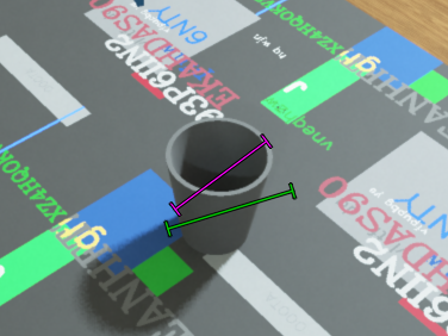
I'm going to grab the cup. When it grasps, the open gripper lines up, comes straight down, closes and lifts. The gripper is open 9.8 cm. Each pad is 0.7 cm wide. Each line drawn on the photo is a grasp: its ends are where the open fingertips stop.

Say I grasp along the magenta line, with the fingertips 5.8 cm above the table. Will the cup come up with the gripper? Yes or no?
Yes
